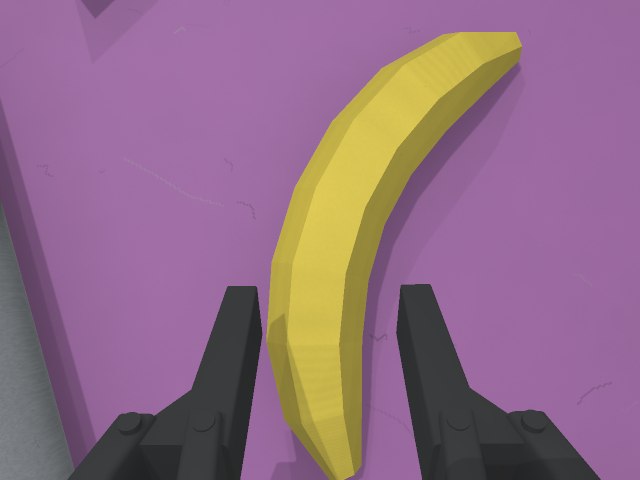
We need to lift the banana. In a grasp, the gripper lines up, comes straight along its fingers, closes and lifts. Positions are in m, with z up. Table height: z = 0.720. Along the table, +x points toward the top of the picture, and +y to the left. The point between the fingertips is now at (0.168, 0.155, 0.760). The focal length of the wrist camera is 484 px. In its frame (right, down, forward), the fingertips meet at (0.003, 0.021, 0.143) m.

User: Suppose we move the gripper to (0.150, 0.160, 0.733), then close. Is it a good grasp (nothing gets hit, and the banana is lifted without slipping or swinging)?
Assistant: Yes

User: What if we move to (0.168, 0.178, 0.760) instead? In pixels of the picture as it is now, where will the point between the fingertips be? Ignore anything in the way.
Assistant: (252, 310)

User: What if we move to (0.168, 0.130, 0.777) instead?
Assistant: (425, 313)

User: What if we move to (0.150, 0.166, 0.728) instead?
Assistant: (297, 361)
